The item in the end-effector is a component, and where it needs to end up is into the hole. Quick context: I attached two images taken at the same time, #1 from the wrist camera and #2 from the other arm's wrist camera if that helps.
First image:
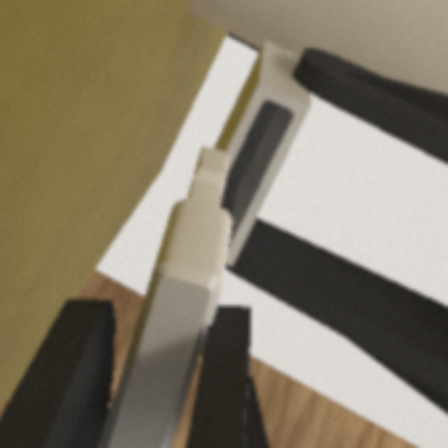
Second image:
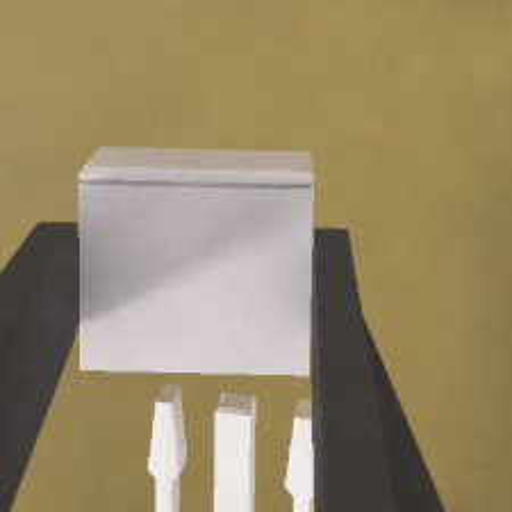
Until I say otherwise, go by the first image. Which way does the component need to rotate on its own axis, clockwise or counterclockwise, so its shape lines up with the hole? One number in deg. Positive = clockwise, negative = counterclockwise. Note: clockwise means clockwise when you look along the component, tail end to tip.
8

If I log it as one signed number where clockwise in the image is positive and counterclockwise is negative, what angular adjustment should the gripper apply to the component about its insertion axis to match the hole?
8°

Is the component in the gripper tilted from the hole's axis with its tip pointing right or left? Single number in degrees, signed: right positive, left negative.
0

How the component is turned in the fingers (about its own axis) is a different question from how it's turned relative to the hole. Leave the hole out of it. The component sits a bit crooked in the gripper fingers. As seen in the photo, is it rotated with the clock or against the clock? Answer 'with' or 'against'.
with

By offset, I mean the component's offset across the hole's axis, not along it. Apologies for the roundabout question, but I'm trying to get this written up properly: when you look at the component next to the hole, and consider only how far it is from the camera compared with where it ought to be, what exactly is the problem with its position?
It's too far from the camera

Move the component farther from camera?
No

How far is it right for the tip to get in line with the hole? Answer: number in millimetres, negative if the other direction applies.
6.3

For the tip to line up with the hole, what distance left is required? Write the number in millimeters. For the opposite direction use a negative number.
-6.3
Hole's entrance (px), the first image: (245, 176)
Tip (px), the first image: (194, 218)
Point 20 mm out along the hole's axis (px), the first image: (237, 236)
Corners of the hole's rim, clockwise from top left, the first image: (264, 97), (296, 111), (226, 253), (195, 239)
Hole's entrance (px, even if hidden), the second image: (198, 352)
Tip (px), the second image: (235, 401)
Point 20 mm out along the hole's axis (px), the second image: (197, 492)
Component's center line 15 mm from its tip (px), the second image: (234, 499)
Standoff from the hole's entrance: 10.5 mm
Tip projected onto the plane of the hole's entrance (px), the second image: (237, 330)
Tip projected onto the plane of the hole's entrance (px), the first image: (201, 188)
